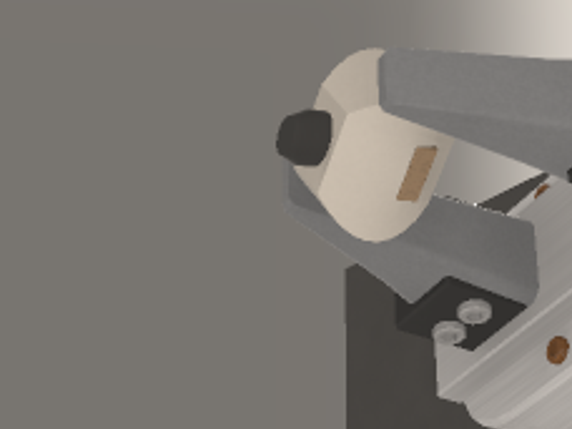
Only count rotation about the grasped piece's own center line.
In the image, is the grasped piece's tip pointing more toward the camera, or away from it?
Toward

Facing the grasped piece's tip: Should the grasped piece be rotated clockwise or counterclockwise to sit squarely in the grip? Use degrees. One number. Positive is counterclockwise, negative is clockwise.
-29
